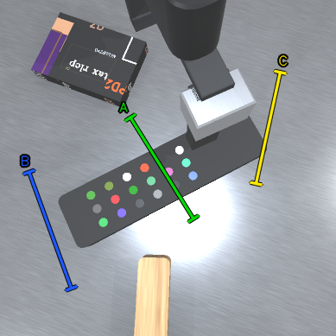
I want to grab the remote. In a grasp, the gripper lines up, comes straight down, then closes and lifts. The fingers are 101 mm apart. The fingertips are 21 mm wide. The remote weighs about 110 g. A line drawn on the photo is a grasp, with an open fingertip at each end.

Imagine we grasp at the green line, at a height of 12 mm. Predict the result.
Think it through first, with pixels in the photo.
Open fingertips: (130, 117) and (193, 218)
Way in: clear.
The fingers overlap it by 6 mm from their tips.
Width at the pads: 45 mm
Once gripped, the pads press on it head-on.
Weight: about 110 g
Center of mass: (165, 175), 2 mm horizontally from the middle of where it's gripped
The pads can hold that.
Answer: It's held firmly, and lifts cleanly.
